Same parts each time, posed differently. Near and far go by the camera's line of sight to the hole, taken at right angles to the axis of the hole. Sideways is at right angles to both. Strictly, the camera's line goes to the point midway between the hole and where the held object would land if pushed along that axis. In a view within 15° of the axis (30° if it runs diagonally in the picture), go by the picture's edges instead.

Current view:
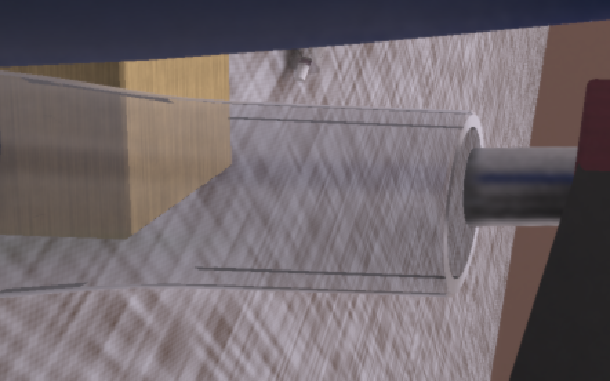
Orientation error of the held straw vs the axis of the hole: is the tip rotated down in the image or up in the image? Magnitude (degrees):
3° down
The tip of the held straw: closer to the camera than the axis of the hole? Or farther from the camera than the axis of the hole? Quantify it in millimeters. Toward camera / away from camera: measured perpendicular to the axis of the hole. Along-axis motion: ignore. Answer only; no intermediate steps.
1.0 mm farther
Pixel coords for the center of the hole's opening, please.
[466, 200]
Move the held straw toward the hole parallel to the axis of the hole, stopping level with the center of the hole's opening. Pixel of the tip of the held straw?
[469, 186]

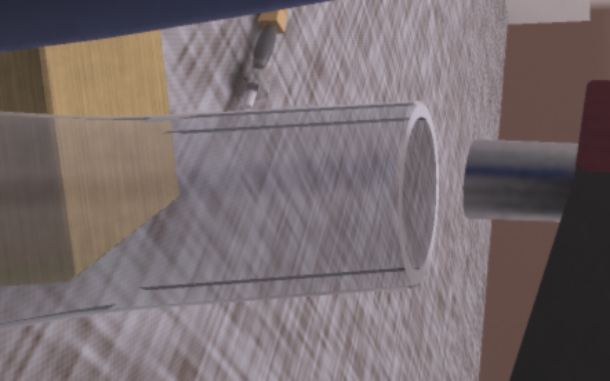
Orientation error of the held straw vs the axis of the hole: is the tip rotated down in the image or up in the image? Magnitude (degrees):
6° up
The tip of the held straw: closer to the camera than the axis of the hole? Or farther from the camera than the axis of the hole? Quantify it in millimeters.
1.2 mm farther
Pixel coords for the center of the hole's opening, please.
[421, 191]
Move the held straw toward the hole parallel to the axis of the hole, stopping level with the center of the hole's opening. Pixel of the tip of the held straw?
[423, 181]

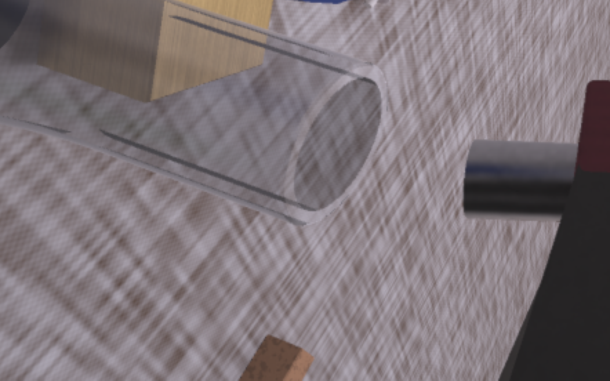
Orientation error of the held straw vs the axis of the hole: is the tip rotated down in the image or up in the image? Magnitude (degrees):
16° down
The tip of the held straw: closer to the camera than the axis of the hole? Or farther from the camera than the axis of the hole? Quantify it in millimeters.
1.7 mm closer
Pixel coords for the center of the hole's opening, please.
[341, 143]
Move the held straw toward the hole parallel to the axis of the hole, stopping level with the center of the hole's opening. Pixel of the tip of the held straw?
[339, 132]

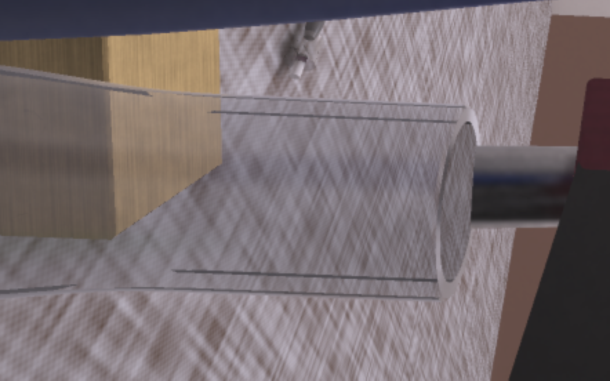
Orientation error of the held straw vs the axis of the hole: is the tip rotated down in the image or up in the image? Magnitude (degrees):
3° down
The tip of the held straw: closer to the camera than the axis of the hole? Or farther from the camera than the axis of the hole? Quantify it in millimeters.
1.8 mm farther
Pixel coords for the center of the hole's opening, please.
[460, 199]
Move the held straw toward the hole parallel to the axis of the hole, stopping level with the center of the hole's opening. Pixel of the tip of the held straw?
[465, 186]

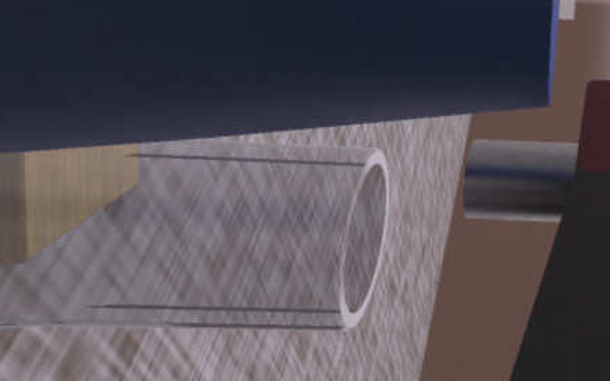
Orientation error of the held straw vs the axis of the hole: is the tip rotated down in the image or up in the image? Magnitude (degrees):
0°
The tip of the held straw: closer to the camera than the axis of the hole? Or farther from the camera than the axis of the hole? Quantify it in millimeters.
6.0 mm closer
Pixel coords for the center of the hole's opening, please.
[367, 235]
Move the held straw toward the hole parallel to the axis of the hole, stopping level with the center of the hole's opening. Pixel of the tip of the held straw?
[364, 173]

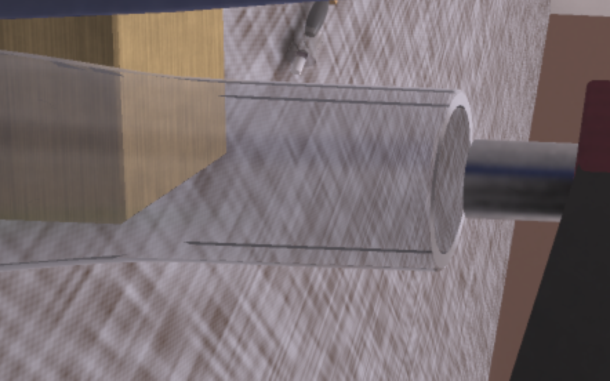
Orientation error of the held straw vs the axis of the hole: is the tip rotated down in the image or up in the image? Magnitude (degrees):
0°
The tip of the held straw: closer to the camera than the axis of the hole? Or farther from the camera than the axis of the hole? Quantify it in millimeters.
0.0 mm
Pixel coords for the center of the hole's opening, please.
[453, 177]
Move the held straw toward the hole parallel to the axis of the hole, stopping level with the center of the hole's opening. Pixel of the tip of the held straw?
[453, 177]
